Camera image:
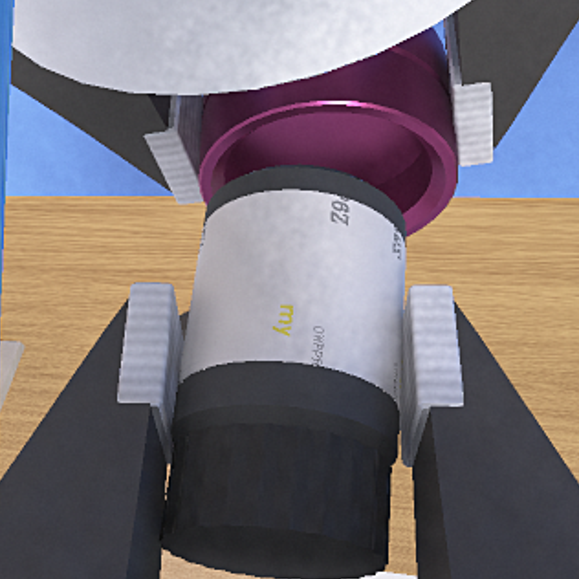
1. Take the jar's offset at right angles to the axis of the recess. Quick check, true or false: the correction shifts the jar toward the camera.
False
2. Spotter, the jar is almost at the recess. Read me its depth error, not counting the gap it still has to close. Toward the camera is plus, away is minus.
+8 mm
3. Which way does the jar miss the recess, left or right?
left
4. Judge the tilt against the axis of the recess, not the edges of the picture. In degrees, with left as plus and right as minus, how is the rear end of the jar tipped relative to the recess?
+5°
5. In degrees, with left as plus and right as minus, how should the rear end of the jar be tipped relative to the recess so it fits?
-5°
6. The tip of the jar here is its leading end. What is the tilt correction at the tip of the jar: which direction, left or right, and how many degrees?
Left, 5°
